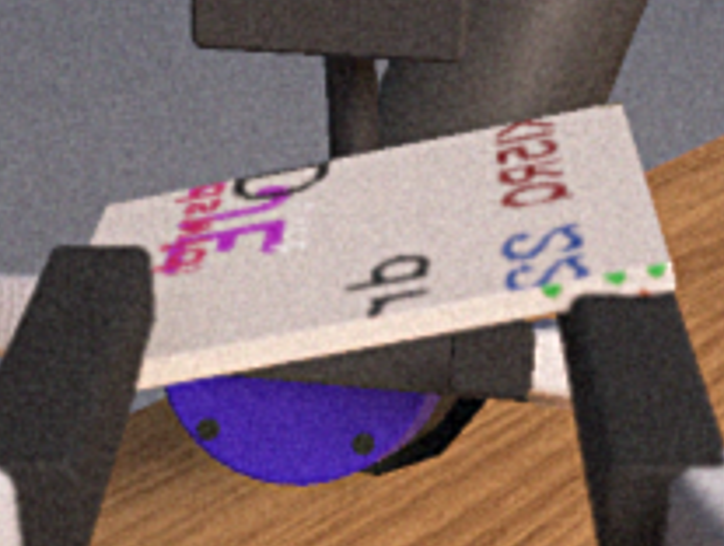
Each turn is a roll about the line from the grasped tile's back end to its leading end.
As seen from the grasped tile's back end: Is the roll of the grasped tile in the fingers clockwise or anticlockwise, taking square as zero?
anticlockwise
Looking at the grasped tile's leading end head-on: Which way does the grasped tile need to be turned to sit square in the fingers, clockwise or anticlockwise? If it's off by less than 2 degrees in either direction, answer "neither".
anticlockwise
